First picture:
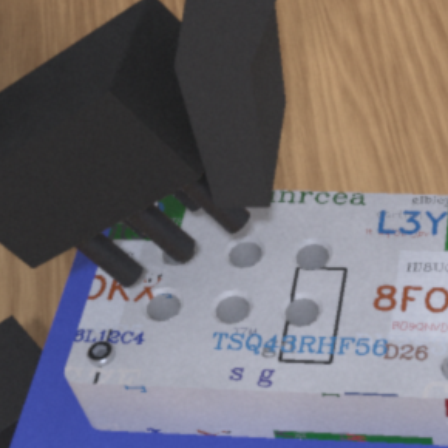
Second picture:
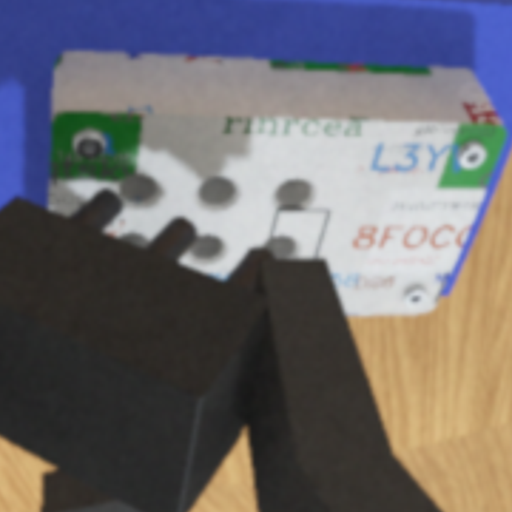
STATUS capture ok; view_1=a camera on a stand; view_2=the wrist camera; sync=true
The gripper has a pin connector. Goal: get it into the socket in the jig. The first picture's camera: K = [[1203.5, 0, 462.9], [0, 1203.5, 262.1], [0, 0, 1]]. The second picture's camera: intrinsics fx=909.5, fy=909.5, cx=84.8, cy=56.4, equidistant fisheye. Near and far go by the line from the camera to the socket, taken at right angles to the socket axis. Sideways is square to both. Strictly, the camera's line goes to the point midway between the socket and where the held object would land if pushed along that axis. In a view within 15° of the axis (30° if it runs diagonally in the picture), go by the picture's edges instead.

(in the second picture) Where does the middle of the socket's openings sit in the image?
[211, 222]

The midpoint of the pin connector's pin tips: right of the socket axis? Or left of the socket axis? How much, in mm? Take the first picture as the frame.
4.7 mm left

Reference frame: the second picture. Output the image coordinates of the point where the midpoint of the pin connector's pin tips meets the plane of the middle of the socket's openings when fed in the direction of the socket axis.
[173, 210]

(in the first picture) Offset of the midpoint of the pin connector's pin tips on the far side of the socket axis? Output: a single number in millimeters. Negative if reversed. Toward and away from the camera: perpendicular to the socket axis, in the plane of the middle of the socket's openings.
4.8

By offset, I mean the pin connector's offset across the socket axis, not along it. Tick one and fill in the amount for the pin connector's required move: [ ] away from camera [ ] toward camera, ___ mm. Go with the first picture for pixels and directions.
Toward camera, 4.8 mm

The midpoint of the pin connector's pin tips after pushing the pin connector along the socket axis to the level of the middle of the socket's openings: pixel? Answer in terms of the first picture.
[205, 266]

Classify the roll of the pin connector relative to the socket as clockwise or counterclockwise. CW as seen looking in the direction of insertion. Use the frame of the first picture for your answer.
counterclockwise

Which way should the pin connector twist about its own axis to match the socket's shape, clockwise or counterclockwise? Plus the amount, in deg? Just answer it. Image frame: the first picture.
3 deg clockwise

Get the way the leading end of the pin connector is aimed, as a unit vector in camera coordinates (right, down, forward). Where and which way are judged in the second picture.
[0.54, -0.36, 0.76]

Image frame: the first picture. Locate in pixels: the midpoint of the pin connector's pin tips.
[192, 225]

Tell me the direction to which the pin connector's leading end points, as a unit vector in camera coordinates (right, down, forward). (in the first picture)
[0.56, 0.61, 0.56]

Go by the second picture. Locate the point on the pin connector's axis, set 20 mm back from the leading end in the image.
[106, 345]

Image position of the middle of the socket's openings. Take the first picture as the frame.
[238, 279]

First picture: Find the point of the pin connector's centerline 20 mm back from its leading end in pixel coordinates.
[104, 146]

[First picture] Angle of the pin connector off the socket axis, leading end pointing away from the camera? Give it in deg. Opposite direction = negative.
-20

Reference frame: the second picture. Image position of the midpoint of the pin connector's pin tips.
[179, 263]

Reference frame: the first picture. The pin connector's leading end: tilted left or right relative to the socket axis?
right

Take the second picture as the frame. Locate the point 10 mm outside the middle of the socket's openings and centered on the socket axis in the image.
[218, 269]
